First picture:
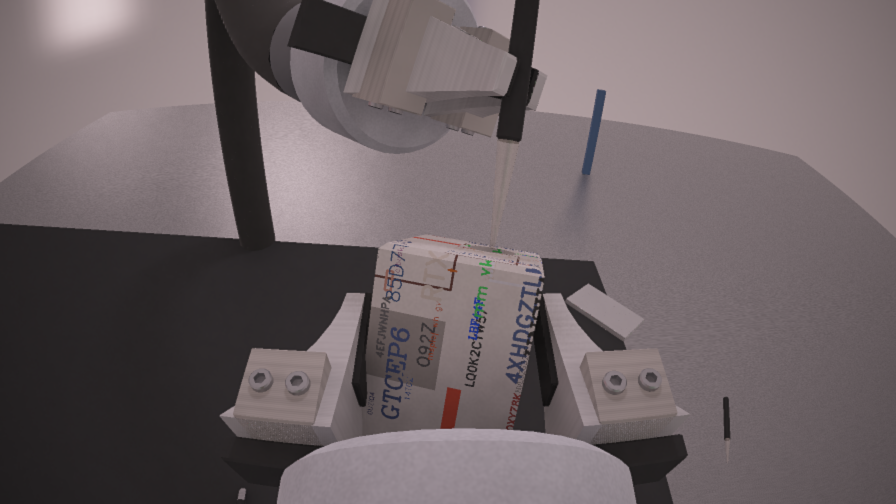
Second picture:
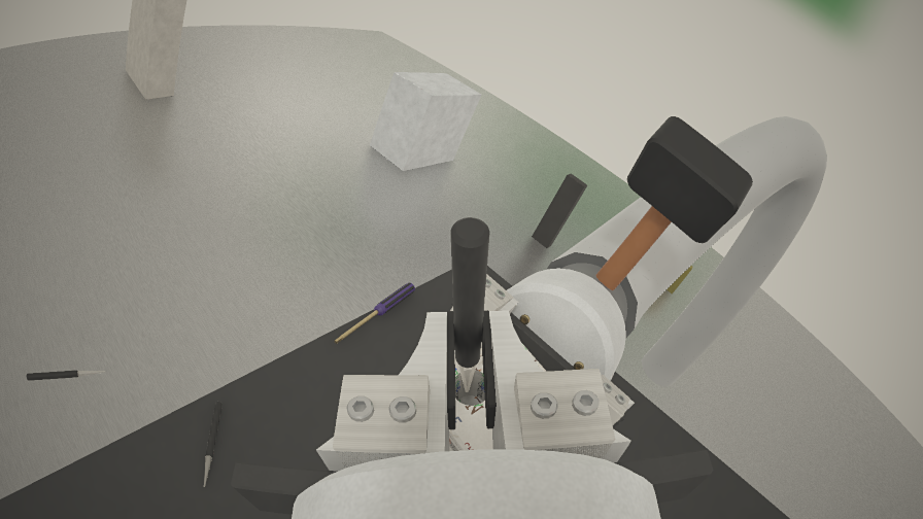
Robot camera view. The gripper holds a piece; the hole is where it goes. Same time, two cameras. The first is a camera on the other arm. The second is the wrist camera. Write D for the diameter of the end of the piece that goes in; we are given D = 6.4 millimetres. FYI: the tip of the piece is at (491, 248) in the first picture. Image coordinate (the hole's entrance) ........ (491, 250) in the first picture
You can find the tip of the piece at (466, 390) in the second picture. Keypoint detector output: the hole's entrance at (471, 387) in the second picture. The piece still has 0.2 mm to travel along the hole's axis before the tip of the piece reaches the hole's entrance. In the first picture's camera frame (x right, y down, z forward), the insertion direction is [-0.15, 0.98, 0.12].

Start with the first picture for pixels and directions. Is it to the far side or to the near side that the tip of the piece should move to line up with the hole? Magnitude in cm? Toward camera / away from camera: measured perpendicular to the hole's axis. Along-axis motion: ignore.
Near side, 0.21 cm
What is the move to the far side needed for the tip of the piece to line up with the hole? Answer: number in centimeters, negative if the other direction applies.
-0.21
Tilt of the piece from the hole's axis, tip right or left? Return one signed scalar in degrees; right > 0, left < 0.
0.1
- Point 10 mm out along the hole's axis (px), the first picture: (497, 214)
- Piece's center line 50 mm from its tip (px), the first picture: (517, 77)
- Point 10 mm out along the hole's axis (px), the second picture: (471, 377)
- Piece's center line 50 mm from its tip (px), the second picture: (468, 329)
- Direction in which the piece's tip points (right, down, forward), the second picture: [0.00, 0.57, 0.82]
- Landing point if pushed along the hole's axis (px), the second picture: (466, 391)
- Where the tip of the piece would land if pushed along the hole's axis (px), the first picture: (491, 249)
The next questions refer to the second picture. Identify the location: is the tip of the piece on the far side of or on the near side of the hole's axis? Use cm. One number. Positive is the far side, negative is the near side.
-0.15
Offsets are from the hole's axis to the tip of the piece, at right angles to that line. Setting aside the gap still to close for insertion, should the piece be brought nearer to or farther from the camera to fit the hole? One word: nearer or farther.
farther
